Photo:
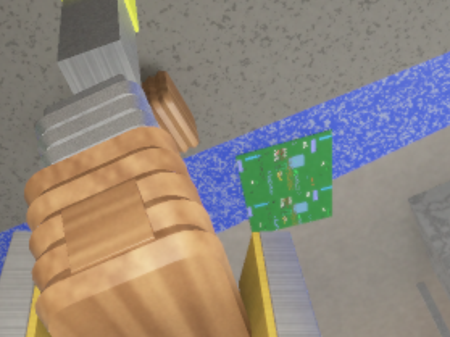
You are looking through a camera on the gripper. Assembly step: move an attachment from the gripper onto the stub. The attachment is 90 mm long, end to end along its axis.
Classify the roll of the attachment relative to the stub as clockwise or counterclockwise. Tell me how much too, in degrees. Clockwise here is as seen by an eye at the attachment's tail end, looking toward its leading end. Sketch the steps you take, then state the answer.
Across its leading end, its midline runs from [61, 143] to [139, 108]
Matched to the stub, that would run from [61, 142] to [139, 108]
So it's rolled about 1° counterclockwise
Answer: Counterclockwise, 1°
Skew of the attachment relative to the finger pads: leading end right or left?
Left
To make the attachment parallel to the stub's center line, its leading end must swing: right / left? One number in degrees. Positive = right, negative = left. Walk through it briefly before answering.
Leading end at [100, 125]
50 mm back along its center line: [129, 223]
If it were straight, that would be at [101, 234]
The difference has a component of 27.4 px right
At about 3.52 px/mm, that's 27.4 / 3.52 = 7.8 mm
Its tail end leans asin(7.8 / 50) = 9° that way, so its leading end points left
Answer: 9
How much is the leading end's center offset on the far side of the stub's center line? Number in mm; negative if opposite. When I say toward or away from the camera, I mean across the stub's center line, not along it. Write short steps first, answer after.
Leading end at [100, 125], stub at [101, 80]
Gap along the axis ≈ 32.0 mm
Pushed straight on, it lands at [99, 75]
Its miss has a component of 4.9 px to the near side
Scale that way ≈ 2.29 px/mm
Offset = 4.9 / 2.29 = 2.1 mm
Answer: -2.1
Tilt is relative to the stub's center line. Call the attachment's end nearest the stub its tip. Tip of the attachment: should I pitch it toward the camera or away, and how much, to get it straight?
Toward, 4°
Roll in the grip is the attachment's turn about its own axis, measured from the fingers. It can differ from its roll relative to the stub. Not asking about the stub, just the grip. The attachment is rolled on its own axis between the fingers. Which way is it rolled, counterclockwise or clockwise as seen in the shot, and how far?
Counterclockwise, 19°
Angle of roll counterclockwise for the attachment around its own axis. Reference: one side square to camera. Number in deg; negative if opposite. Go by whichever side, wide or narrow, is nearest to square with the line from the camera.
9
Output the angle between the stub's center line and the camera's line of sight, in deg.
32°
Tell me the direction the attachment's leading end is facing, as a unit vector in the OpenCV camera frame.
[-0.23, -0.72, 0.65]
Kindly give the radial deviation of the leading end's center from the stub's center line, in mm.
2.3 mm
